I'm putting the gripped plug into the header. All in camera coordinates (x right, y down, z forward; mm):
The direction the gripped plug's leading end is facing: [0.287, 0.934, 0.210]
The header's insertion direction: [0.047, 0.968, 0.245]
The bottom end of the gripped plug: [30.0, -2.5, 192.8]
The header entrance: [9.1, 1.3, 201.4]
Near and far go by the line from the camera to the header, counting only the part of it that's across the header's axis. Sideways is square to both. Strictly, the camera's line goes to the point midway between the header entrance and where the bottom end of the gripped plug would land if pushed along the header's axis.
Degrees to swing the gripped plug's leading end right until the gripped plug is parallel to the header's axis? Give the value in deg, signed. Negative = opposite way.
-14
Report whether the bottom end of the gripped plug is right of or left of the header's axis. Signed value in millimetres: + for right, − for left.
+21.7
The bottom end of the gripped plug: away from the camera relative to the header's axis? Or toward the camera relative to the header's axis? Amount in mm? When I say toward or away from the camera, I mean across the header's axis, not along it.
toward, 5.4 mm
